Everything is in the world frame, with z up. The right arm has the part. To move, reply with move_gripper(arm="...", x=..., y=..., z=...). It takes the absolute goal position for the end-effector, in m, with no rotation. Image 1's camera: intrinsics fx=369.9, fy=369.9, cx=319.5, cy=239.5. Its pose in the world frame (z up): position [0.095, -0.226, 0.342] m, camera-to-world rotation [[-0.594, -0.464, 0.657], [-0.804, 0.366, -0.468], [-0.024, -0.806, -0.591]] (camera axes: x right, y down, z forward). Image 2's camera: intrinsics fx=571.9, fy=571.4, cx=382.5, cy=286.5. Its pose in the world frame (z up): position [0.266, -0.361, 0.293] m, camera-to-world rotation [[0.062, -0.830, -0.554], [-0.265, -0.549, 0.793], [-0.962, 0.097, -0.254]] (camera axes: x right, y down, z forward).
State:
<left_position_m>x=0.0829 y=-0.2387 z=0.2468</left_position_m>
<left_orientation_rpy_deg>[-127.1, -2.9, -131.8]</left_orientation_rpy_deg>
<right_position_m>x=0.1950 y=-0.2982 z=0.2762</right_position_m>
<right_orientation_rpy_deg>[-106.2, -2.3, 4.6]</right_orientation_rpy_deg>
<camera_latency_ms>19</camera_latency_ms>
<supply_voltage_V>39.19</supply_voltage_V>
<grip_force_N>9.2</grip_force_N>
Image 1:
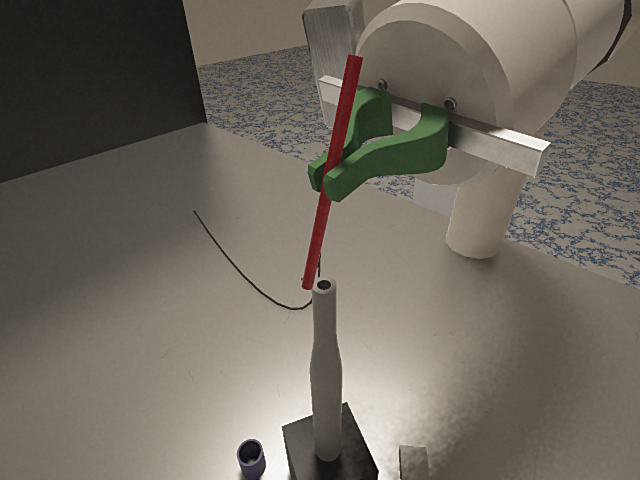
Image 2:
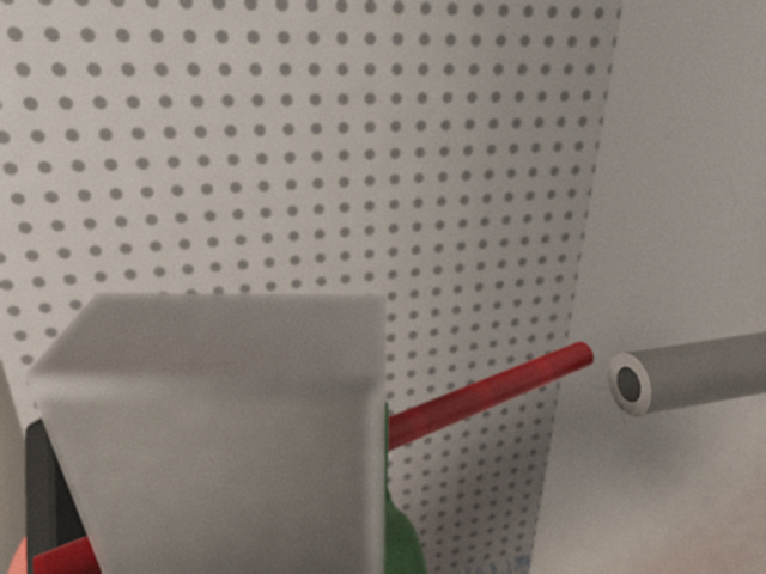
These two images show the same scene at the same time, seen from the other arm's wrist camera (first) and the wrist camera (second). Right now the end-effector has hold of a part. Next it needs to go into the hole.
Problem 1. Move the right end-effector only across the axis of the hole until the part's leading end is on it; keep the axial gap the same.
move_gripper(arm="right", x=0.1946, y=-0.3072, z=0.2762)
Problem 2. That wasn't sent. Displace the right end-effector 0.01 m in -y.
move_gripper(arm="right", x=0.1950, y=-0.3082, z=0.2762)
